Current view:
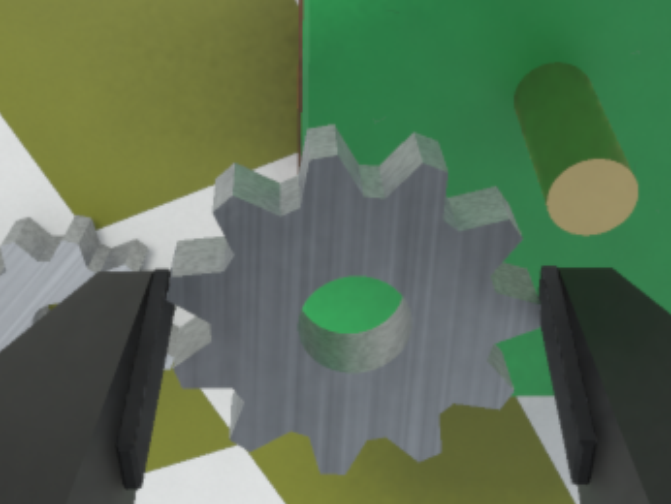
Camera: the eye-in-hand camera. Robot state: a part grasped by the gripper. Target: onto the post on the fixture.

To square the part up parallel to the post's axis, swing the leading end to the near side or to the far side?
Near side
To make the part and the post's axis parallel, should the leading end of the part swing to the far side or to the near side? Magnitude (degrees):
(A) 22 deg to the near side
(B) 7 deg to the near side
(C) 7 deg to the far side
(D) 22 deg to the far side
B
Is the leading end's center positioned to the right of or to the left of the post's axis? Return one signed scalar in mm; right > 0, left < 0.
-28.6
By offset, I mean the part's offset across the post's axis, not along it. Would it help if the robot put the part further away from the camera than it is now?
Yes
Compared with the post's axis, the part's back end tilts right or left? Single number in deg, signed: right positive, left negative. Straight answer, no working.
3
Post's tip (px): [592, 197]
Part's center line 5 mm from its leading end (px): [353, 313]
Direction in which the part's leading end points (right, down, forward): [-0.08, -0.43, 0.90]
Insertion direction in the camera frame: [-0.06, -0.55, 0.84]
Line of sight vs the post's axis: 37 deg
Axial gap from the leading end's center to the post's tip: 18.5 mm
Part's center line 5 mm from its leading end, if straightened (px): [352, 318]
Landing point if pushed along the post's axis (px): [343, 190]
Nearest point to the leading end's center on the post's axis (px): [630, 294]
